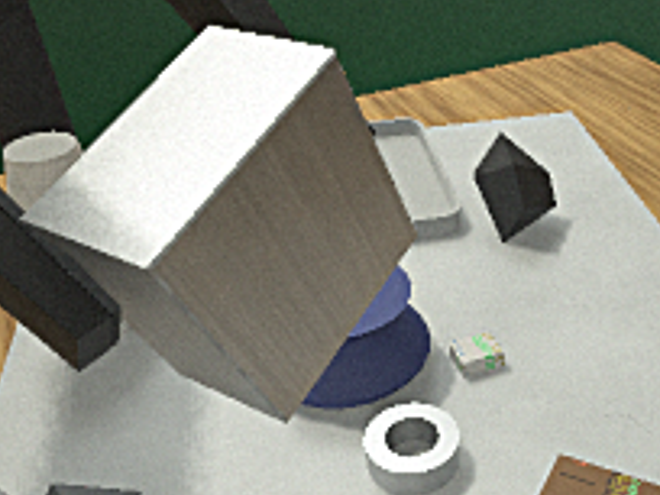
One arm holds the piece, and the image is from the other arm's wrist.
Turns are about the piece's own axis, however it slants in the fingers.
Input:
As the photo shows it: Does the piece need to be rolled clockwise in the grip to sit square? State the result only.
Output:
yes

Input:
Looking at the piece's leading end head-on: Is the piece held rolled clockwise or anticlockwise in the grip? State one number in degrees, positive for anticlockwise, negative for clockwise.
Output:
15

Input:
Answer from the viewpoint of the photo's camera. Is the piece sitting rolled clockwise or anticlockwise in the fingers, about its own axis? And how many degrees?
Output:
anticlockwise, 15°

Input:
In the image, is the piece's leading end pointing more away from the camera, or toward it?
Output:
toward
